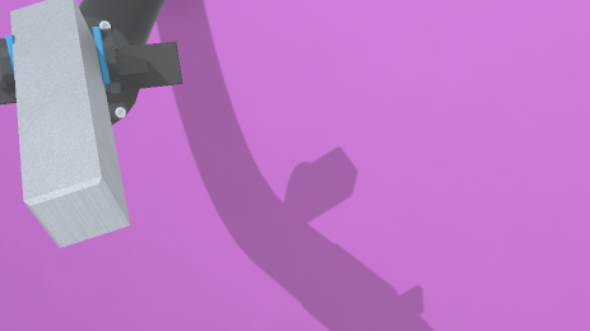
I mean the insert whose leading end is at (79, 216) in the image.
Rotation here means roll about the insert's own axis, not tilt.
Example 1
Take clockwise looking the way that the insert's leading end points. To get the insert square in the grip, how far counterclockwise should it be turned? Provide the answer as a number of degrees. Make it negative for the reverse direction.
13
